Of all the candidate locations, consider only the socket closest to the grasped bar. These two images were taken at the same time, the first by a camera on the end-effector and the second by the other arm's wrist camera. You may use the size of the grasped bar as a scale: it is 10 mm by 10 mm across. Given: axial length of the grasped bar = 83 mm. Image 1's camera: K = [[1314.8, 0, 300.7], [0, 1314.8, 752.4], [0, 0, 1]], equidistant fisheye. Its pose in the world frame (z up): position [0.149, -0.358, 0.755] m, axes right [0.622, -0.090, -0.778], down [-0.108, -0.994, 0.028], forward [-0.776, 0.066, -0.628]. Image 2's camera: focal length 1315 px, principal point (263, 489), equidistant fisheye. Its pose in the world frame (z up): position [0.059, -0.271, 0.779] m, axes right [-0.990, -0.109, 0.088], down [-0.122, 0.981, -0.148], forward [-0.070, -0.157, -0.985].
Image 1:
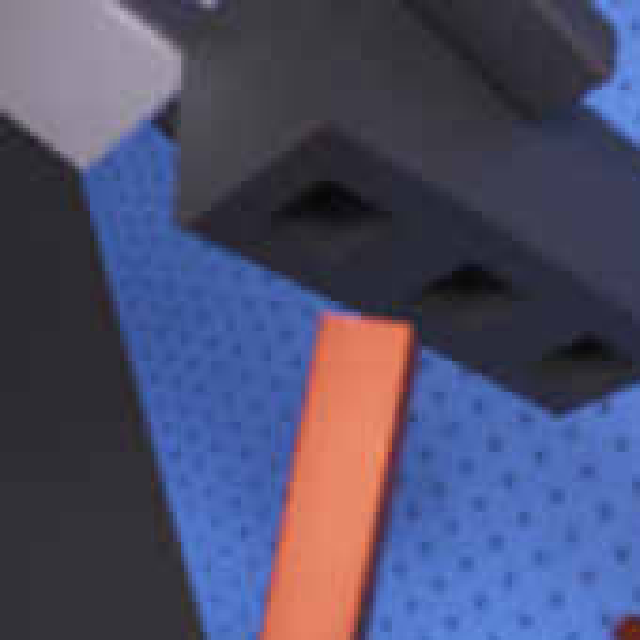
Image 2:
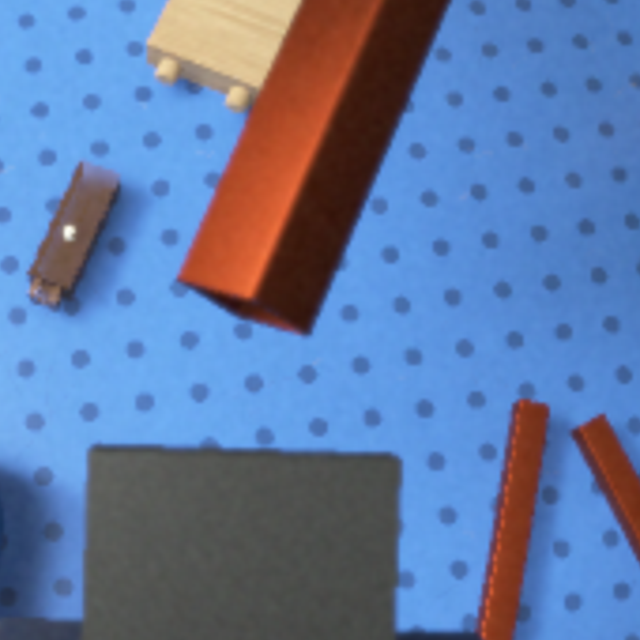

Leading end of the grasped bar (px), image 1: (372, 333)
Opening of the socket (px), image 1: (329, 222)
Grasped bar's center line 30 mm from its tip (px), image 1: (320, 608)
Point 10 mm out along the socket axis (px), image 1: (331, 296)
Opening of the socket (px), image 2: (248, 448)
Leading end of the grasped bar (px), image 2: (243, 308)
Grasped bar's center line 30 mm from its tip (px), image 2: (363, 30)
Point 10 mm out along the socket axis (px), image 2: (251, 335)
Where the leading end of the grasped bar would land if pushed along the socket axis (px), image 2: (238, 449)
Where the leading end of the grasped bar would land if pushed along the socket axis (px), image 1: (368, 236)

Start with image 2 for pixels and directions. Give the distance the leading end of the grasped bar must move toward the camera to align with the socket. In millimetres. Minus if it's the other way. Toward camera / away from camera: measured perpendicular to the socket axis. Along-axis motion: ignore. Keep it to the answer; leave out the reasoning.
5.0

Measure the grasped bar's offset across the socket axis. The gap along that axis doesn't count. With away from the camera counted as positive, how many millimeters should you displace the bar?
-5.0 mm

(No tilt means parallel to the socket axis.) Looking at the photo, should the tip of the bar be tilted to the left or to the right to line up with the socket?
To the right.

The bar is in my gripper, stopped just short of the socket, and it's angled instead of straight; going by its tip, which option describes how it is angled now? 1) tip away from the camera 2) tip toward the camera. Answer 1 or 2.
2

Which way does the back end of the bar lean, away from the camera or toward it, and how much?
Away from the camera, 4 degrees.

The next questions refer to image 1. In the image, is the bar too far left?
No
